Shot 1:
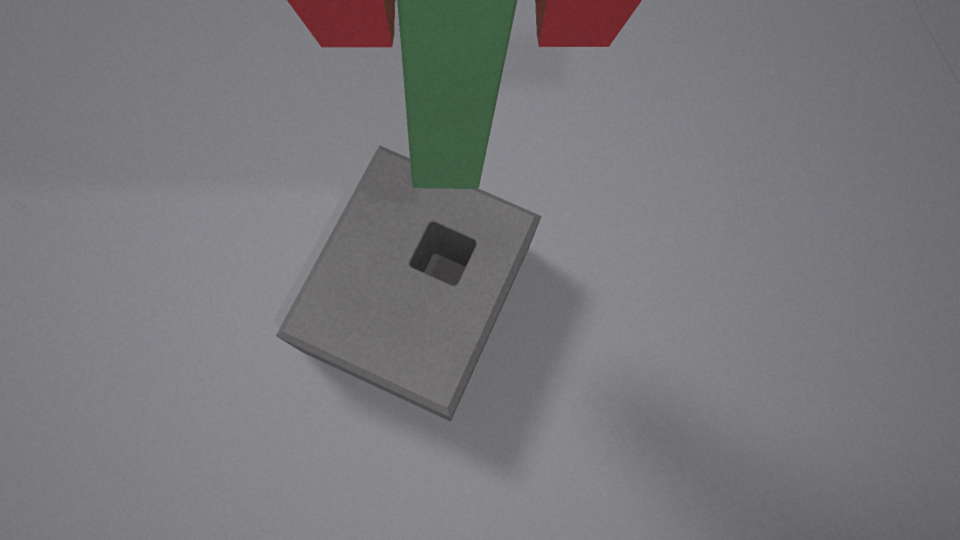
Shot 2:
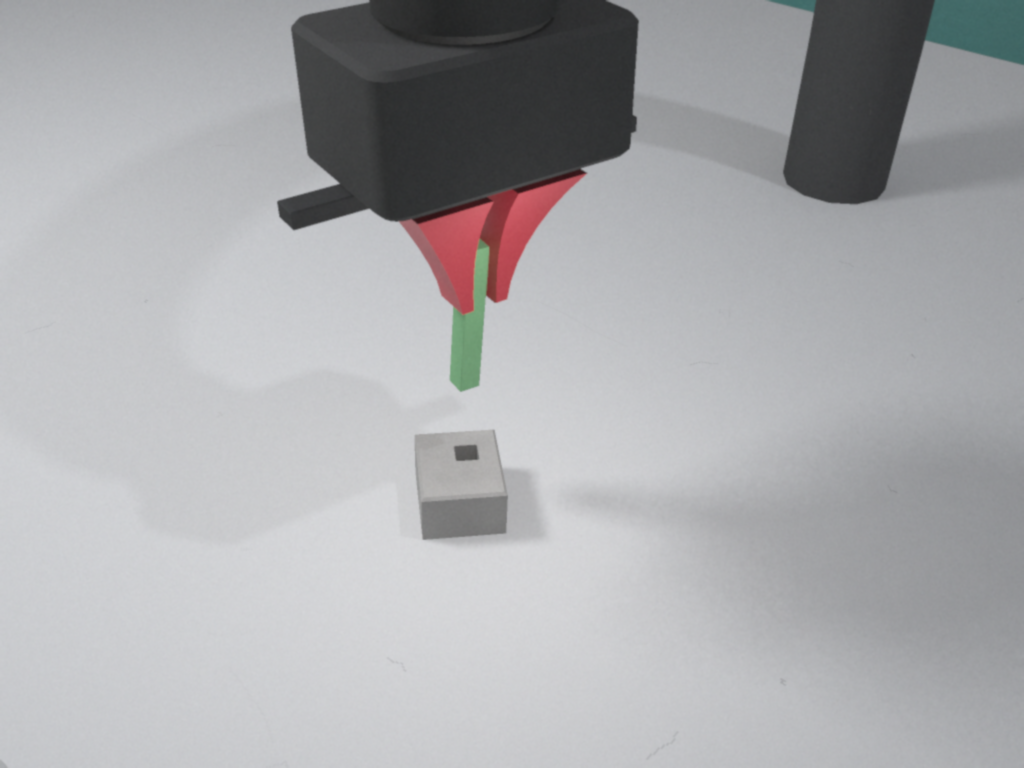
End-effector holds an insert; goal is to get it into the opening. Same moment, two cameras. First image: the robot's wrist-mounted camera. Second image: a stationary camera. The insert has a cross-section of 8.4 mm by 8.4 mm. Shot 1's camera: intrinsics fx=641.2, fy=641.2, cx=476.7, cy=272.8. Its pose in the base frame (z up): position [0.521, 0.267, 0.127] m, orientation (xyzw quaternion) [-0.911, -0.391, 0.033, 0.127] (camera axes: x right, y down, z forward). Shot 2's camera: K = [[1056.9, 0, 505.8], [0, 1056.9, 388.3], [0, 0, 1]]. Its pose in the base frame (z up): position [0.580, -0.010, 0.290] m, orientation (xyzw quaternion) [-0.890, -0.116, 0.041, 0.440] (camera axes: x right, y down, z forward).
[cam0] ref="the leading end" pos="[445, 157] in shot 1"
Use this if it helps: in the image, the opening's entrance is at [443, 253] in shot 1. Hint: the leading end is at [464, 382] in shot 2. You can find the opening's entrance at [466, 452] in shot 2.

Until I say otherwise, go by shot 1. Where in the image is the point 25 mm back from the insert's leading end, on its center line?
[452, 42]

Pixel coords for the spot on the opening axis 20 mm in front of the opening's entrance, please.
[441, 212]

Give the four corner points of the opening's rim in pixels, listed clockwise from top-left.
[430, 219], [478, 240], [456, 286], [408, 265]

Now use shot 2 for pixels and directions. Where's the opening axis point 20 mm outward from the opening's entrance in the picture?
[467, 412]

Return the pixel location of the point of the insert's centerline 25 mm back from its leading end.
[467, 327]

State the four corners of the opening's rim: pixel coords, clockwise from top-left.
[453, 445], [476, 444], [479, 459], [456, 460]

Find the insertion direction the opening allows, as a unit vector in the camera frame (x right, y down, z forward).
[-0.03, 0.79, 0.61]

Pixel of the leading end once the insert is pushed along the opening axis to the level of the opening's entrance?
[463, 447]

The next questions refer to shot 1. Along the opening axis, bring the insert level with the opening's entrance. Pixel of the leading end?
[447, 235]

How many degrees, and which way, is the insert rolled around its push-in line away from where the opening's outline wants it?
25° counterclockwise.

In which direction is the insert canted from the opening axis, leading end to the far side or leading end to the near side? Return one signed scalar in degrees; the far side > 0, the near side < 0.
2

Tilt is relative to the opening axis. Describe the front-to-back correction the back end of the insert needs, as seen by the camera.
Leaning away from the camera

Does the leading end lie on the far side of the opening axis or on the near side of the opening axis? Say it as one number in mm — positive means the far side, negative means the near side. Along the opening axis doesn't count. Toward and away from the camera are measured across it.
3.1

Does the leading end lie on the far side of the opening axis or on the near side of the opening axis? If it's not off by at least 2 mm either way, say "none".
far side

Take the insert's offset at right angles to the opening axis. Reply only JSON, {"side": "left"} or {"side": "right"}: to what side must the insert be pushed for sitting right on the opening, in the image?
{"side": "left"}

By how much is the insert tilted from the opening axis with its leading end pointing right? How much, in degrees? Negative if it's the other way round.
-2

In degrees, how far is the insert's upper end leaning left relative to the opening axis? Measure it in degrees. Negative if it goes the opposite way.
-2

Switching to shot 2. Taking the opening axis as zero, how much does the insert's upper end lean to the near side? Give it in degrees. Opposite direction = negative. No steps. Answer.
1

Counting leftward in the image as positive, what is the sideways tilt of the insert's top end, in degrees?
-2°
